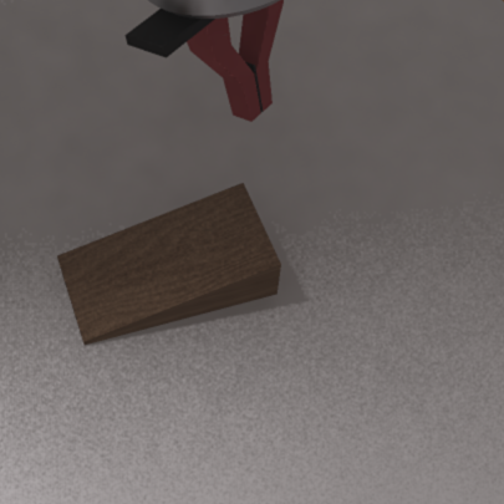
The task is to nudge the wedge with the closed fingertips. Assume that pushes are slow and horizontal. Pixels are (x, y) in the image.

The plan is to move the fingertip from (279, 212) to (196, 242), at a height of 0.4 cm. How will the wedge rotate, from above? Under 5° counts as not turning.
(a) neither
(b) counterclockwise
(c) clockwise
b
